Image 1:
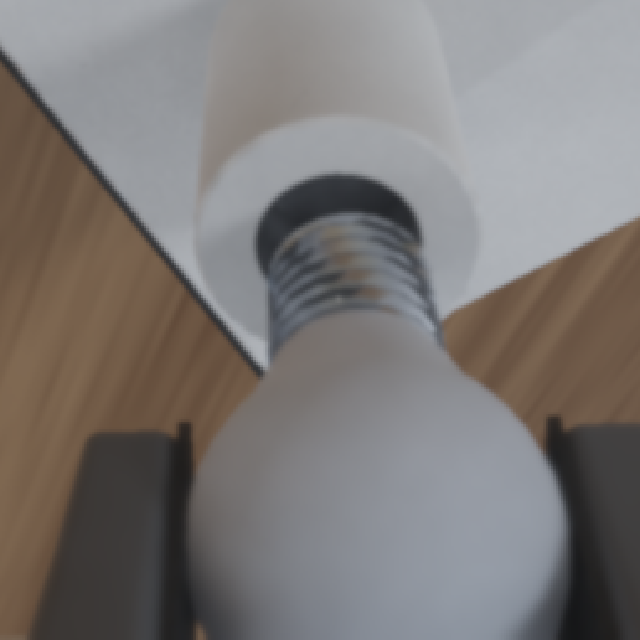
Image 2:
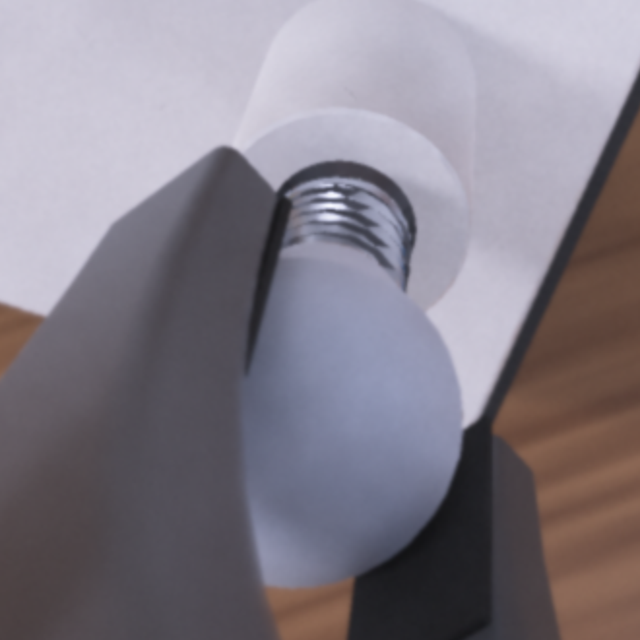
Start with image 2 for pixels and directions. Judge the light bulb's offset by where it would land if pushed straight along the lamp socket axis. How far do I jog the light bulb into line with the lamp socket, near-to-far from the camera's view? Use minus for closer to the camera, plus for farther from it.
+0.9 mm
